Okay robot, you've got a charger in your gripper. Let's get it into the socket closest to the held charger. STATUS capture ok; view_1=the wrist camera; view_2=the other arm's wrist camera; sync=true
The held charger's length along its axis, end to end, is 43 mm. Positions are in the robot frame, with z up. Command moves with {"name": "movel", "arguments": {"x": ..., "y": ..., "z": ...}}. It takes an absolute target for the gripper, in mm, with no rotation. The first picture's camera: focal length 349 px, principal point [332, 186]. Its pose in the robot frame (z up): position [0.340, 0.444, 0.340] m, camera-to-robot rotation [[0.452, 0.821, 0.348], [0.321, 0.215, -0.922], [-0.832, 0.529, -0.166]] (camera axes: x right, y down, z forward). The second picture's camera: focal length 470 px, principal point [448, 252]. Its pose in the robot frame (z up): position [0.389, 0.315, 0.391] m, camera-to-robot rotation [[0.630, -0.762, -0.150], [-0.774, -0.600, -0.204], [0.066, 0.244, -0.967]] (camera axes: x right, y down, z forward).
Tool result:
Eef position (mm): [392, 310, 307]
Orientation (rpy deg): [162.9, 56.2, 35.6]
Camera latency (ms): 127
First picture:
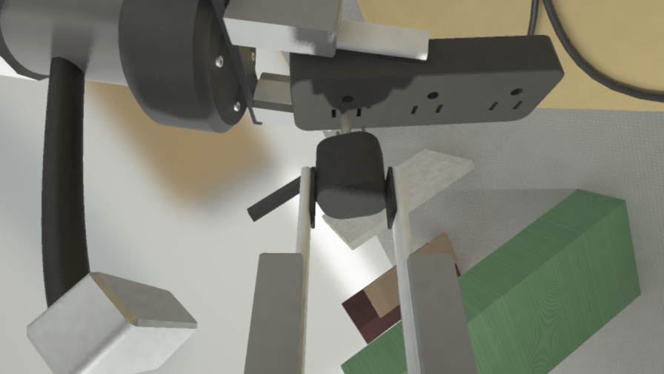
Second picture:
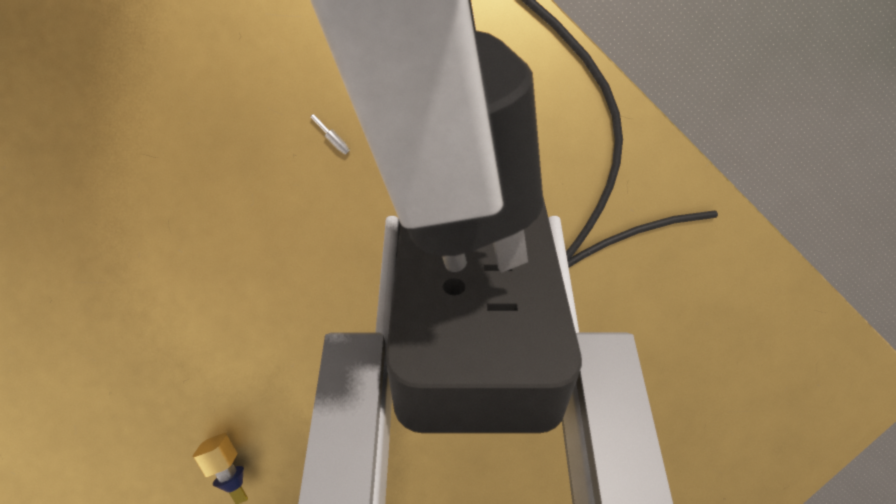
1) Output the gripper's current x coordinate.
392 mm
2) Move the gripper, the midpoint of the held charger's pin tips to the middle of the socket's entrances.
{"name": "movel", "arguments": {"x": 385, "y": 304, "z": 302}}
